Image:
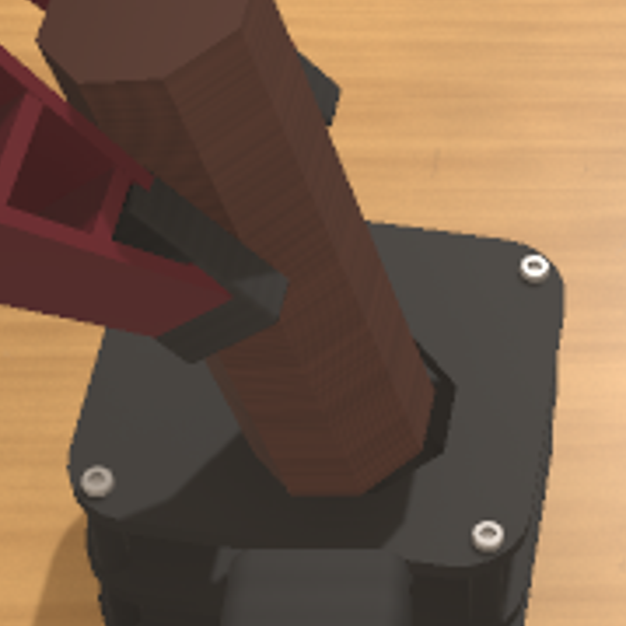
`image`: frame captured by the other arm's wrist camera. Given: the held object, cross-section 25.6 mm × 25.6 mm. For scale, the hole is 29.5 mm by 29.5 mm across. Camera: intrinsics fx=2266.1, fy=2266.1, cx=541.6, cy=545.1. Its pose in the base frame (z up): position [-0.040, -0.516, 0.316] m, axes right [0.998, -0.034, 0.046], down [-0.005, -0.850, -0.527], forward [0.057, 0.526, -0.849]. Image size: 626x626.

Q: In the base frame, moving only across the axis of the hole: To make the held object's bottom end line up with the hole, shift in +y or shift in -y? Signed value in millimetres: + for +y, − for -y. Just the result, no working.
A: +6.4
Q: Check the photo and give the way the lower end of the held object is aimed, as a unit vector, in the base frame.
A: [0.26, -0.07, -0.96]
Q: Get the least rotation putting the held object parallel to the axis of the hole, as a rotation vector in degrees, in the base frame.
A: [4, 15, 0]
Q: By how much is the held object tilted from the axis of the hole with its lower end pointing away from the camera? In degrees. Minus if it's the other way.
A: -5
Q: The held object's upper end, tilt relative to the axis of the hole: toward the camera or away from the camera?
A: Away
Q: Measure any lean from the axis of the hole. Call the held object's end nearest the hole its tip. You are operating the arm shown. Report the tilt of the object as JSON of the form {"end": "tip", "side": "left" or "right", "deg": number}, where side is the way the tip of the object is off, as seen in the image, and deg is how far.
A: {"end": "tip", "side": "right", "deg": 15}
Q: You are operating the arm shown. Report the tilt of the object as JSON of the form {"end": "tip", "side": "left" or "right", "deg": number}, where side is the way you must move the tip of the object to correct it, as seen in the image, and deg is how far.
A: {"end": "tip", "side": "left", "deg": 15}
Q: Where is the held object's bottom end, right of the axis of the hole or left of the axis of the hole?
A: Left
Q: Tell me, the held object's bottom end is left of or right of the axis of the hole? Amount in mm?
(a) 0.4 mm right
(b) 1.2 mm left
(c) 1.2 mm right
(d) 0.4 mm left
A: b
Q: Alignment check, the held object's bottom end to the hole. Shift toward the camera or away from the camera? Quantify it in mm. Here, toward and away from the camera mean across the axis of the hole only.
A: Away, 6.3 mm
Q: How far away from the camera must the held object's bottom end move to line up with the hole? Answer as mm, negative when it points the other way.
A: +6.3
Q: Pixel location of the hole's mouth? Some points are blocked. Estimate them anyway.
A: (351, 405)
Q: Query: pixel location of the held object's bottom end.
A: (344, 422)
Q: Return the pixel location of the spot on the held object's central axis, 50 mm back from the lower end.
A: (232, 183)
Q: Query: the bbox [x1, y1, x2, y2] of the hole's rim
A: [247, 323, 454, 491]
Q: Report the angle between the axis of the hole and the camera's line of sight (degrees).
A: 35°
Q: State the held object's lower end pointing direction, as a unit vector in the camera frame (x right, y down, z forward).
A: [0.21, 0.56, 0.80]
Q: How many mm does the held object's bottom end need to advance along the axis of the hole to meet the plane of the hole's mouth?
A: 4.8 mm
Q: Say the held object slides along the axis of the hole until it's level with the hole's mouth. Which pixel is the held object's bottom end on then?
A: (344, 440)
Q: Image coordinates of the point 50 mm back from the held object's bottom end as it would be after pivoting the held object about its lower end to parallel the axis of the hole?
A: (332, 194)
